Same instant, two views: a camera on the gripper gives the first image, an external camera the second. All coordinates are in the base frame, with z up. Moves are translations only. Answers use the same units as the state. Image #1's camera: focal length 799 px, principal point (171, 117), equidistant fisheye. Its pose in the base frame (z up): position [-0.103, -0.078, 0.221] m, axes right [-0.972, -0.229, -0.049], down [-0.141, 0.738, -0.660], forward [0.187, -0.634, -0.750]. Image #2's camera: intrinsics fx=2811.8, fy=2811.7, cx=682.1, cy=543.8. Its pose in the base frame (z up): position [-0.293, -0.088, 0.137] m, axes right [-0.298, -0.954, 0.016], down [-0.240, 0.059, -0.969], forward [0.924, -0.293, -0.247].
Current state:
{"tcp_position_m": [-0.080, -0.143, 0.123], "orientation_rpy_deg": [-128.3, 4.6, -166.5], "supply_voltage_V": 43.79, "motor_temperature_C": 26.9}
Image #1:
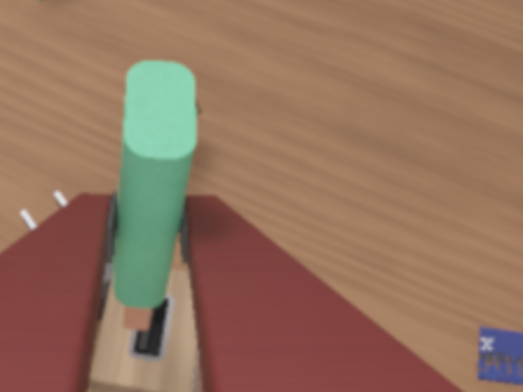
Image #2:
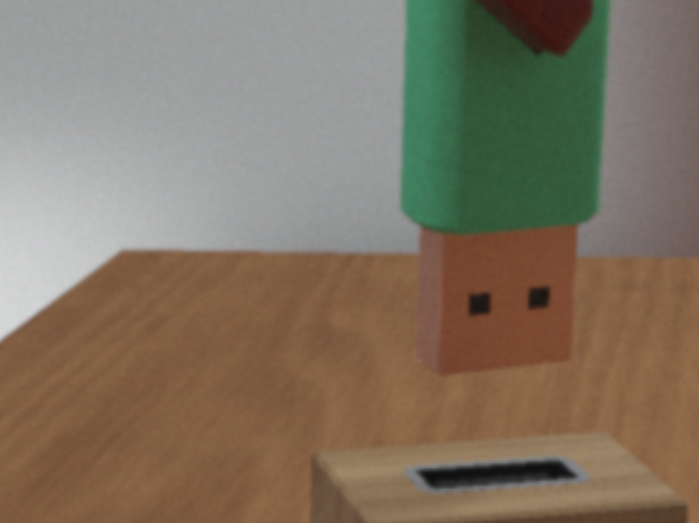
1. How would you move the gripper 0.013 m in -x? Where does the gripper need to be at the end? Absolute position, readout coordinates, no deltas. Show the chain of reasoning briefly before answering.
Now at [-0.080, -0.143, 0.123]
Move by [-0.013, 0.000, 0.000]
x: -0.080 - 0.013 = -0.093
y: -0.143 + 0.000 = -0.143
z: 0.123 + 0.000 = 0.123
Answer: [-0.093, -0.143, 0.123]
